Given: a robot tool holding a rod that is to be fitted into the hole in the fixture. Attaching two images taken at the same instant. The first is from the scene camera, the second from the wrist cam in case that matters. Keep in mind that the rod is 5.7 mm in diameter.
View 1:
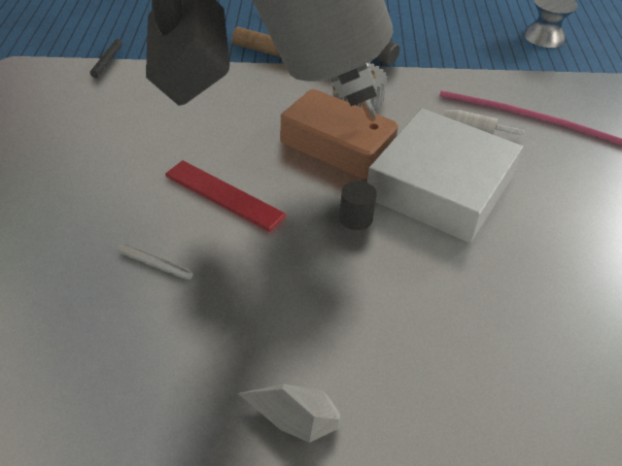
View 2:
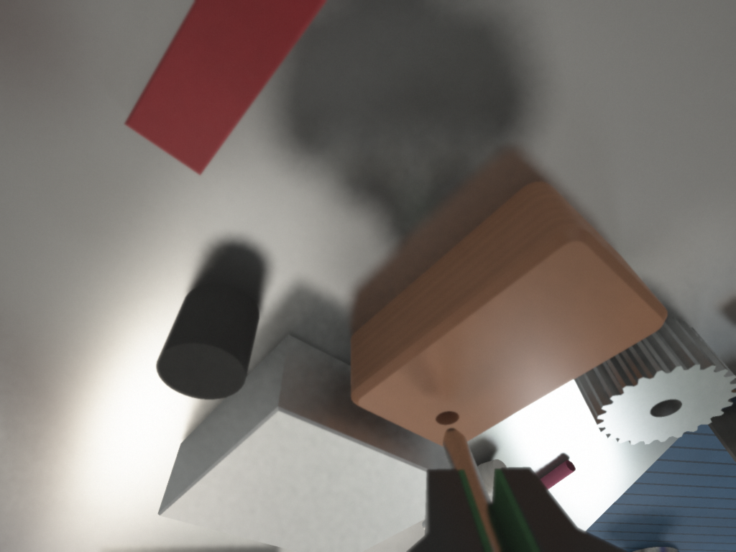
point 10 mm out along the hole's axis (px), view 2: (455, 455)
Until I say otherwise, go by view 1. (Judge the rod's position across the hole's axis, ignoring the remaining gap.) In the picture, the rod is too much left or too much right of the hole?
Too much left
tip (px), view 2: (451, 434)
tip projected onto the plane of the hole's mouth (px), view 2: (447, 415)
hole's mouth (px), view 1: (373, 126)
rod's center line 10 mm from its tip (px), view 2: (461, 461)
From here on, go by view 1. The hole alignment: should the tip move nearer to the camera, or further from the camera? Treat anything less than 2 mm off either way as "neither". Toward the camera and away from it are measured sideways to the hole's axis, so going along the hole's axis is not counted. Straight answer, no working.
neither
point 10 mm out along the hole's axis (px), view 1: (375, 112)
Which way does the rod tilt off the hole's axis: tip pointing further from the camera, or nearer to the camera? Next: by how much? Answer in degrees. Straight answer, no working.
8° further
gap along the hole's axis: 5.1 mm
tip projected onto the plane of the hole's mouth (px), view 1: (372, 126)
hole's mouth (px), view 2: (447, 418)
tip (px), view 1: (372, 119)
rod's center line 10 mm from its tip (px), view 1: (367, 107)
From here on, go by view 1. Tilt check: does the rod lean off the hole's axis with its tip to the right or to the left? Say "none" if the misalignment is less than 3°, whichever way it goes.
right
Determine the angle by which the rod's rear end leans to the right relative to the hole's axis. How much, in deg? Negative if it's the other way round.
-23
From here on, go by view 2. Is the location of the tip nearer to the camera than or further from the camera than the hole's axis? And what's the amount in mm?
1.1 mm nearer
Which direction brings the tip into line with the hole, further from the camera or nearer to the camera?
further
